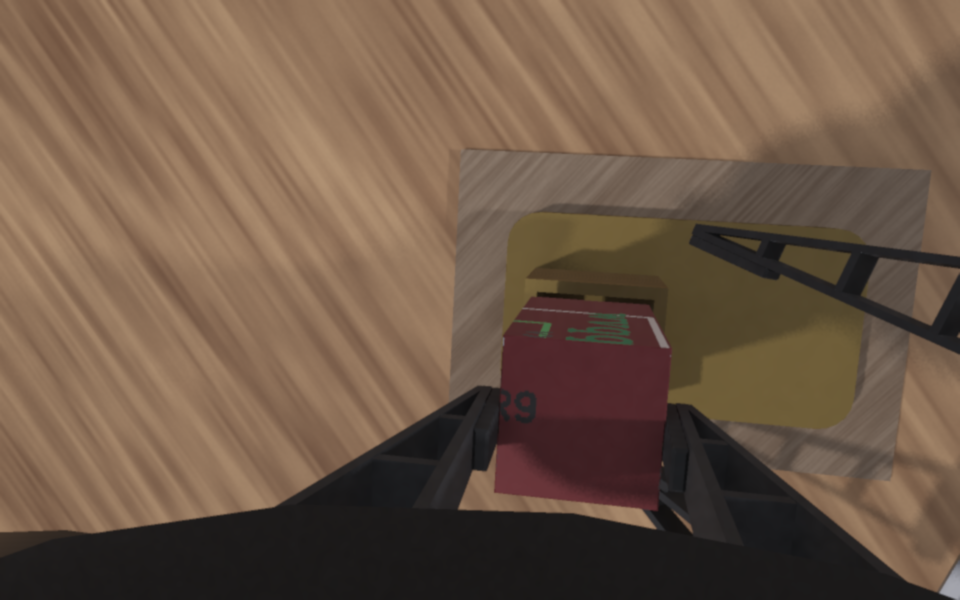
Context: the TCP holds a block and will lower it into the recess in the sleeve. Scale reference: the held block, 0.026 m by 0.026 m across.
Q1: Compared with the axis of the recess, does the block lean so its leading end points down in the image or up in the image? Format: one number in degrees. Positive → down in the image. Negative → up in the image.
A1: 0.4
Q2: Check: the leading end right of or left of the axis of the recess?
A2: Left
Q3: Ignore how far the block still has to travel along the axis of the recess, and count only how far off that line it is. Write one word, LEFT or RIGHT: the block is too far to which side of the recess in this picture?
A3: LEFT
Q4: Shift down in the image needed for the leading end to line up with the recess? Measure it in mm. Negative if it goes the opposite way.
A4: 1.3
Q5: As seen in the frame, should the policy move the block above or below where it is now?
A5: Below
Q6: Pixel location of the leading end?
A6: (585, 357)
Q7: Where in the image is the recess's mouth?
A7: (590, 352)
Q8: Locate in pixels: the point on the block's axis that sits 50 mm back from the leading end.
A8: (580, 418)
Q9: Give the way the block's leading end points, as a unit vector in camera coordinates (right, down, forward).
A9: [0.15, -0.12, 0.98]
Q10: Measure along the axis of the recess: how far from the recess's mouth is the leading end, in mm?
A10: Can't tell exactly when looking along the axis: roughly 0 to 17 mm. A side view would settle it.
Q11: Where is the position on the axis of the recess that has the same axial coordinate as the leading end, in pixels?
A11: (590, 363)
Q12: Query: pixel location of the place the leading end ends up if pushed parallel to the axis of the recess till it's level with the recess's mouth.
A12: (585, 347)
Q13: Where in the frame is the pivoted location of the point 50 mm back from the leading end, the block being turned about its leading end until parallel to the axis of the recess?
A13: (580, 420)
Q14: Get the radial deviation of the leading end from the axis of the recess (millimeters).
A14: 1.8 mm
